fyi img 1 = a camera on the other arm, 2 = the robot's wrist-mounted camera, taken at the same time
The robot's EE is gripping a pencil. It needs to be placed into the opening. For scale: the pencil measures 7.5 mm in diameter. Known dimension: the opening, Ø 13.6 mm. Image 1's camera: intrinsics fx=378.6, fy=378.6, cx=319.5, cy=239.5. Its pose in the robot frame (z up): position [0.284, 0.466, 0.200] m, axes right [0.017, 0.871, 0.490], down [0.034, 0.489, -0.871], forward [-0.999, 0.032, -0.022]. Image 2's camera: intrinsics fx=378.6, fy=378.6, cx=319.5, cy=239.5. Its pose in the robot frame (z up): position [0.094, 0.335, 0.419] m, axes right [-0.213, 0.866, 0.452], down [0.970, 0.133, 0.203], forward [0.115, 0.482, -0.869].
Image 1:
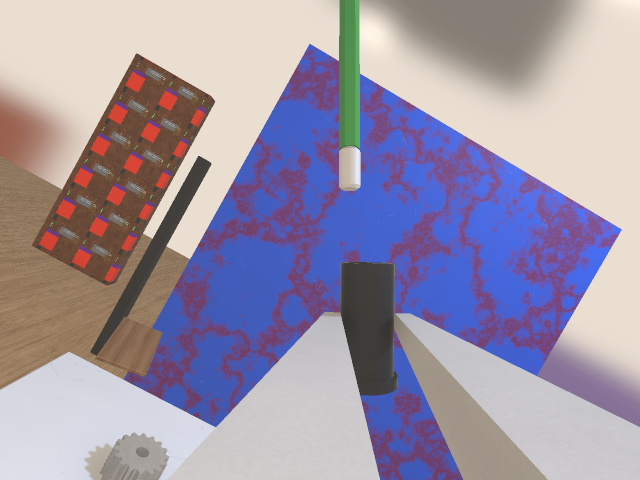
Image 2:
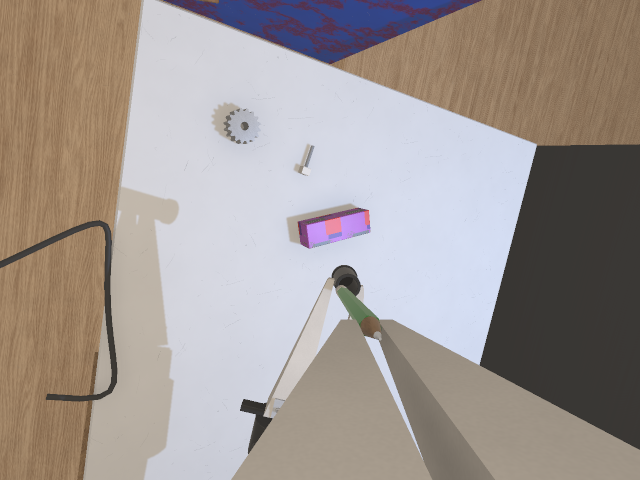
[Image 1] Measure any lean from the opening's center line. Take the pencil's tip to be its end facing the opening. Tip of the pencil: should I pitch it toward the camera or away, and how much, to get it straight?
Away, 6°
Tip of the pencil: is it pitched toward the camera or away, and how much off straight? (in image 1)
Toward, 6°
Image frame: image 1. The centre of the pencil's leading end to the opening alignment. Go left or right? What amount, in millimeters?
6.6 mm right
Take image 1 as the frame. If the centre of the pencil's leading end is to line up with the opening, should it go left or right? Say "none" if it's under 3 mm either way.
right
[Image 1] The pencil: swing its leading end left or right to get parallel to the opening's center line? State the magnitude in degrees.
1 deg left
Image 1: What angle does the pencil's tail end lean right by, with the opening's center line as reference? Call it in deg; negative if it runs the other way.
-1
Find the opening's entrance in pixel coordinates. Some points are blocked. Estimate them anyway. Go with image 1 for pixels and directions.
[367, 262]
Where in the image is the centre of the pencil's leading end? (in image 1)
[349, 189]
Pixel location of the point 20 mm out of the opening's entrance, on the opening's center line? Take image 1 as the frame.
[368, 205]
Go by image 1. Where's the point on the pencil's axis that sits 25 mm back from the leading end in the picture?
[349, 120]
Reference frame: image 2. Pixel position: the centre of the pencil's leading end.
[341, 290]
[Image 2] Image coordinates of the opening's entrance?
[348, 286]
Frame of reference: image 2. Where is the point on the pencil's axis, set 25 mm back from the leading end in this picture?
[344, 294]
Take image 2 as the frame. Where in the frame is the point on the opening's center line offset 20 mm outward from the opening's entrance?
[350, 291]
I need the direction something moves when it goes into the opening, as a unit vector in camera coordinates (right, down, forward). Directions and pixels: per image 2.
[0.00, -0.05, 1.00]
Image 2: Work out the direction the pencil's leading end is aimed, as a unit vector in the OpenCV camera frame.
[-0.02, 0.04, 1.00]
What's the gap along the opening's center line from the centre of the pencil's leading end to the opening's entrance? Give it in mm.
25.4 mm
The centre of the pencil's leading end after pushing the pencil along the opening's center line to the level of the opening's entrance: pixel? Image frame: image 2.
[339, 284]
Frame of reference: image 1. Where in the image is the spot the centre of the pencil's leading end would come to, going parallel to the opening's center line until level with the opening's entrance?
[348, 262]
